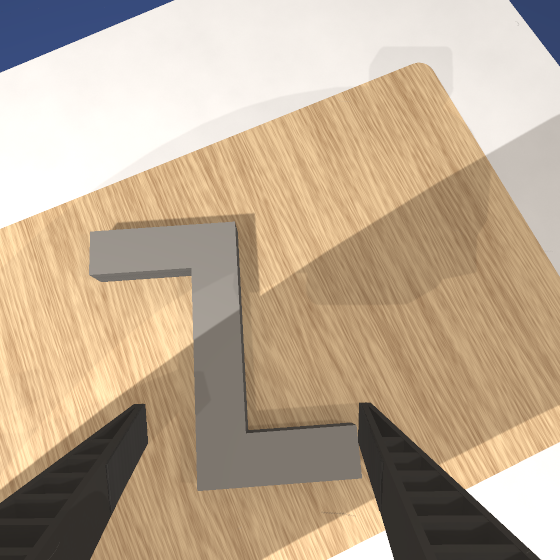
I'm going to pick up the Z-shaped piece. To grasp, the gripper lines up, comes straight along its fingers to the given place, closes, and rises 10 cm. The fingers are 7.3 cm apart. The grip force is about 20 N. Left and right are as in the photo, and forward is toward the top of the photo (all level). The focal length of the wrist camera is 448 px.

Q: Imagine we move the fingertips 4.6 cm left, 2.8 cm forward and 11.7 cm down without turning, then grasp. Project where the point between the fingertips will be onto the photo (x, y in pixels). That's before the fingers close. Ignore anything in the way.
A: (191, 359)

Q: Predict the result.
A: It's held firmly, and lifts cleanly.

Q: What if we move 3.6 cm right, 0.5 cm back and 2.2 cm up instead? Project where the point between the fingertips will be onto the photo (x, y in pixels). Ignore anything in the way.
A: (370, 445)

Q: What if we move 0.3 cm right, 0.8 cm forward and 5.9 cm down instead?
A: (266, 394)

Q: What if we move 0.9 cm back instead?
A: (252, 449)
